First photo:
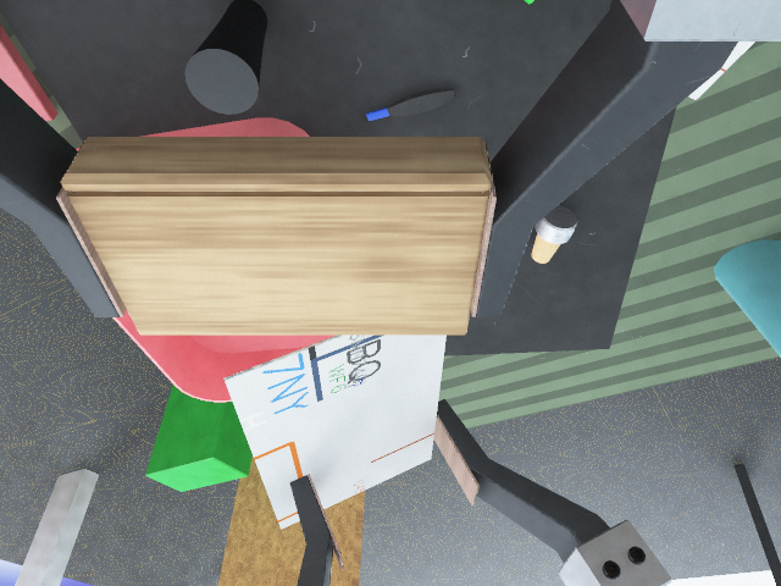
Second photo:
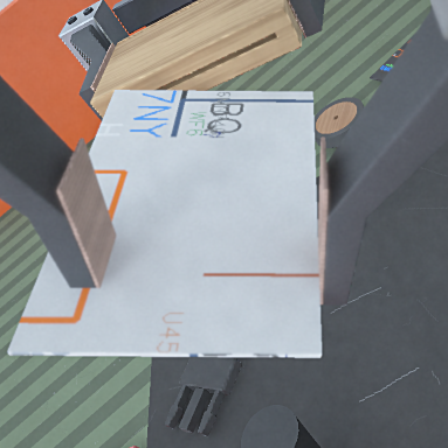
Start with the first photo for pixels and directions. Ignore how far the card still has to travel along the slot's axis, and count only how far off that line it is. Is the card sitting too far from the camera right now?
Yes

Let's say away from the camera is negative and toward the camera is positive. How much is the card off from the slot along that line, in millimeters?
-1.2 mm

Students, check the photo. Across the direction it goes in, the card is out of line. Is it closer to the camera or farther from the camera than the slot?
Farther

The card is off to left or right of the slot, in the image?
Right

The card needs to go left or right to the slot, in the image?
Left

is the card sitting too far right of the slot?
yes
